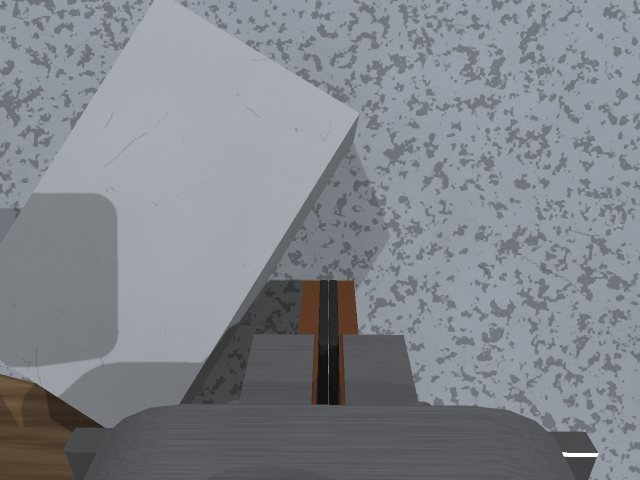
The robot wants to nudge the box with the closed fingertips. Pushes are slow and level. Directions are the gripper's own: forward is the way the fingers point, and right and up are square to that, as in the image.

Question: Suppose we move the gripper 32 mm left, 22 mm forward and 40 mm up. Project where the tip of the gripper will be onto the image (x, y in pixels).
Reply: (225, 164)

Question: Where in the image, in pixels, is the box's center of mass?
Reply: (173, 224)

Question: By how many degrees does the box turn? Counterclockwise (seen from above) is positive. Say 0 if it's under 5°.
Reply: 20
